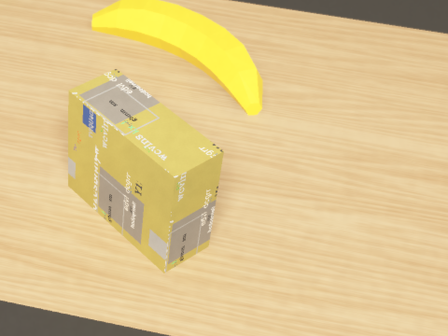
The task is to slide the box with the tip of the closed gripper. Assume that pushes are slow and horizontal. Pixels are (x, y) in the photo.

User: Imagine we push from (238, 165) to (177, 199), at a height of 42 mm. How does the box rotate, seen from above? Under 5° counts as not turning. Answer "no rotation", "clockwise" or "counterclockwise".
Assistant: clockwise
